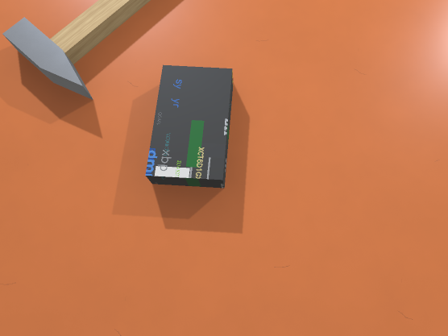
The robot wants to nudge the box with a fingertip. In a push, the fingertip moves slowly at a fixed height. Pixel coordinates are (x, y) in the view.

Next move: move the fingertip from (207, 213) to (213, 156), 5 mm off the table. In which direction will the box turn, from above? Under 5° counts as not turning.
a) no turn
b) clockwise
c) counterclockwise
c
